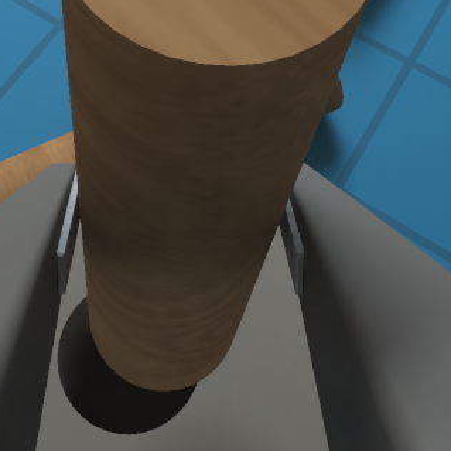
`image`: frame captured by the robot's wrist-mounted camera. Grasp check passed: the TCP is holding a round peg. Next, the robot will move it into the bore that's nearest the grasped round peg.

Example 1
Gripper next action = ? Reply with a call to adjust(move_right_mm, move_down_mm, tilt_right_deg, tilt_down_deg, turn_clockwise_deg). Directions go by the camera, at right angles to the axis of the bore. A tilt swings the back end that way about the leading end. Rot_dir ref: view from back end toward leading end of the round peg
adjust(-6.5, -0.2, -3, 0, 0)

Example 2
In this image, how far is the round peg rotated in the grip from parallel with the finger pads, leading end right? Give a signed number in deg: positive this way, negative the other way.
-3
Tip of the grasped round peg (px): (163, 310)
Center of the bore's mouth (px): (129, 353)
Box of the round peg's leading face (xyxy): [89, 236, 236, 390]
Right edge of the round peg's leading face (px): (237, 311)
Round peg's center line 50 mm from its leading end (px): (180, 192)

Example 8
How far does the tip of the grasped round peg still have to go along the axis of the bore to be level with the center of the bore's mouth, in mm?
Unclear when looking along the axis: probably 13 to 33 mm. A side view would help.
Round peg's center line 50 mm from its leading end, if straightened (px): (161, 191)
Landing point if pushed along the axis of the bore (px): (164, 354)
